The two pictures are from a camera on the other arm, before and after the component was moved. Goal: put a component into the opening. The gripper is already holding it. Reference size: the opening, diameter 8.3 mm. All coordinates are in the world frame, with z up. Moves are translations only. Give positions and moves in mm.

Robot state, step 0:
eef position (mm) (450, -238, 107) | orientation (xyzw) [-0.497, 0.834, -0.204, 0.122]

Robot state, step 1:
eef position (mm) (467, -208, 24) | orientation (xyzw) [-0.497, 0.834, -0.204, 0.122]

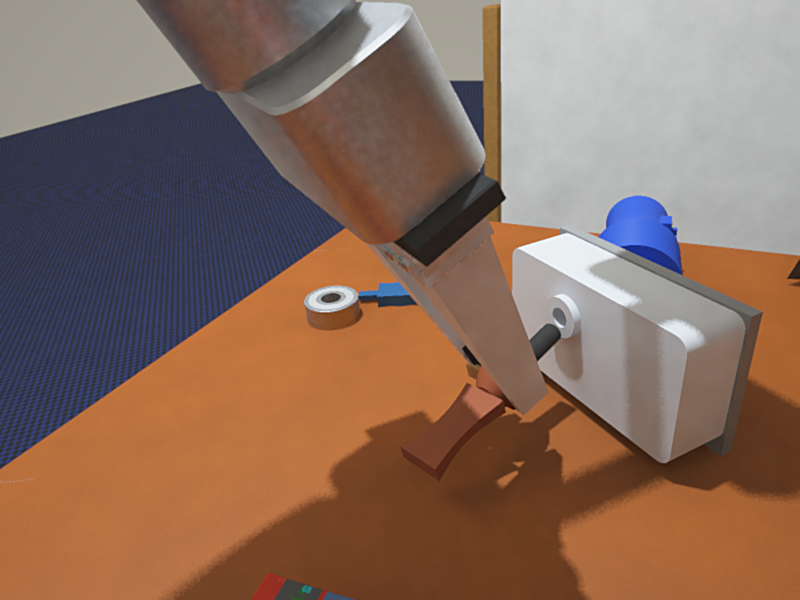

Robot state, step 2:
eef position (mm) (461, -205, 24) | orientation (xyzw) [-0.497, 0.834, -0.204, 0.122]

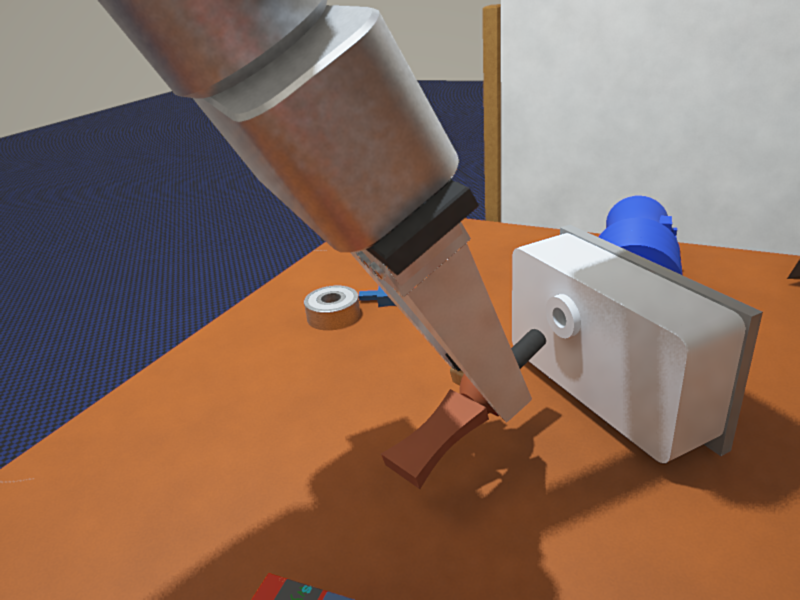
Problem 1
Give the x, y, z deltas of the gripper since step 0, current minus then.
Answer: (11, 33, -83)
